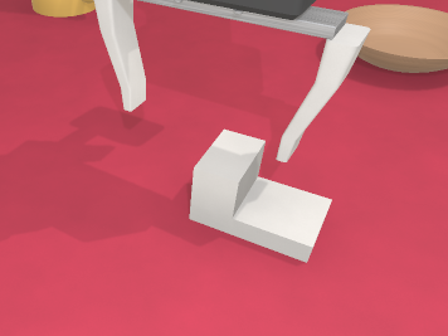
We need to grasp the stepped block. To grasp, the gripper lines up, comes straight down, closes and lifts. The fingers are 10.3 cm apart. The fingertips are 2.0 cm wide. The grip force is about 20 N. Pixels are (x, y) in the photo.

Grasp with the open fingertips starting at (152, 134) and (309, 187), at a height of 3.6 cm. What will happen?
It's held firmly, and lifts cleanly.
